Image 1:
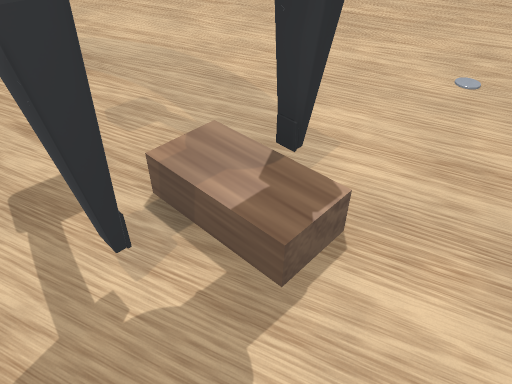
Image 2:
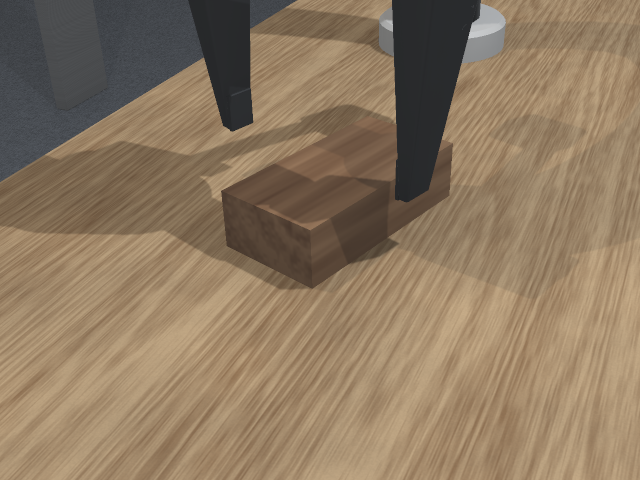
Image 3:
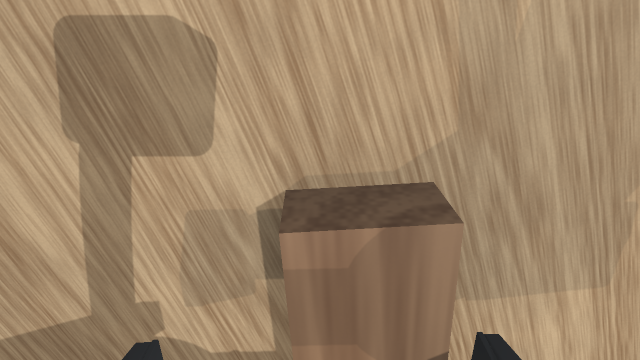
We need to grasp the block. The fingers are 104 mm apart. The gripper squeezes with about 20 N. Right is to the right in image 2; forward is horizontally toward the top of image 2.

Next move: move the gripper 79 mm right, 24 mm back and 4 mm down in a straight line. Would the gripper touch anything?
Yes.
